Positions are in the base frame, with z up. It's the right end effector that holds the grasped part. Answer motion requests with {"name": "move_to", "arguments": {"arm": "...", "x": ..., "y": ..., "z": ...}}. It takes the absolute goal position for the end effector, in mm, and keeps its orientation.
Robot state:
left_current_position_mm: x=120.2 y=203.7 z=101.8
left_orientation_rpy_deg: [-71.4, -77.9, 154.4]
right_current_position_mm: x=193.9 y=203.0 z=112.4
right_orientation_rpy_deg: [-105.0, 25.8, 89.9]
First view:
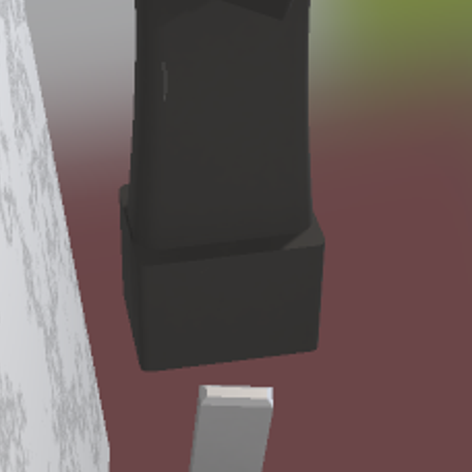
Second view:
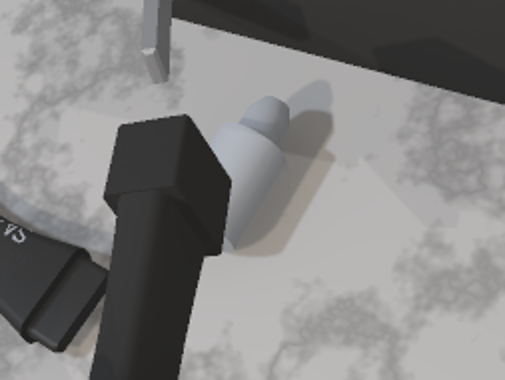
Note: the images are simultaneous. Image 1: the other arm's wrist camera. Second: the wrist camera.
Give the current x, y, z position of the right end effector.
x=193.9 y=203.0 z=112.4

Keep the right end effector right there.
{"name": "move_to", "arguments": {"arm": "right", "x": 193.9, "y": 203.0, "z": 112.4}}
